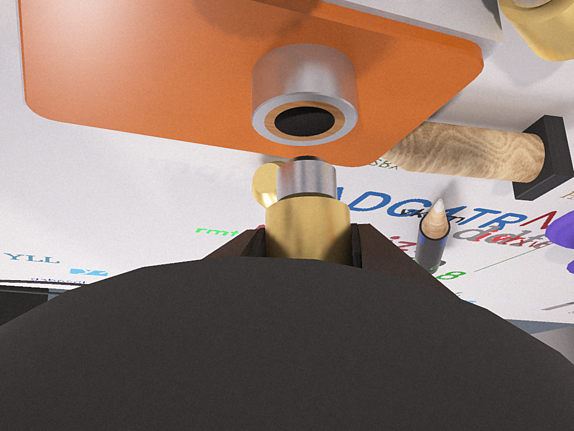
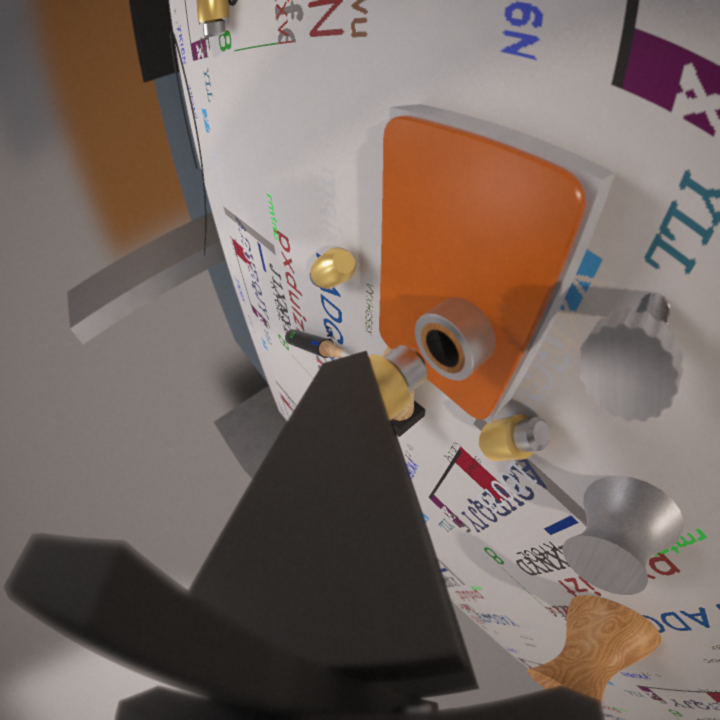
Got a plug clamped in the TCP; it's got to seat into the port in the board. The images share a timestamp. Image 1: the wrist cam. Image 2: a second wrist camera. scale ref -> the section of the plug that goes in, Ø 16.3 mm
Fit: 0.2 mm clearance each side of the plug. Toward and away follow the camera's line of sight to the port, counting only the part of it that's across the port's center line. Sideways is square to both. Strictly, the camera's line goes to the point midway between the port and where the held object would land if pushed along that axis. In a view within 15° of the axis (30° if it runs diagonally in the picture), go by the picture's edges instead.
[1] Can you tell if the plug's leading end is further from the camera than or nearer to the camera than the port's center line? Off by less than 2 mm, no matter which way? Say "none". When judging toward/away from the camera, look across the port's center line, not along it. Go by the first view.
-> further
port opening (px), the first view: (304, 122)
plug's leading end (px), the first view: (306, 164)
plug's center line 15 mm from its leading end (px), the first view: (307, 215)
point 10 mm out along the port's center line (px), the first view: (305, 154)
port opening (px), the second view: (442, 348)
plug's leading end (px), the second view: (415, 360)
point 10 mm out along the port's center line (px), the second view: (424, 362)
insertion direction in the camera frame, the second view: [0.76, -0.51, 0.39]
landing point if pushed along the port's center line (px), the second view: (434, 346)
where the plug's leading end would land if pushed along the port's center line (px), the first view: (305, 128)
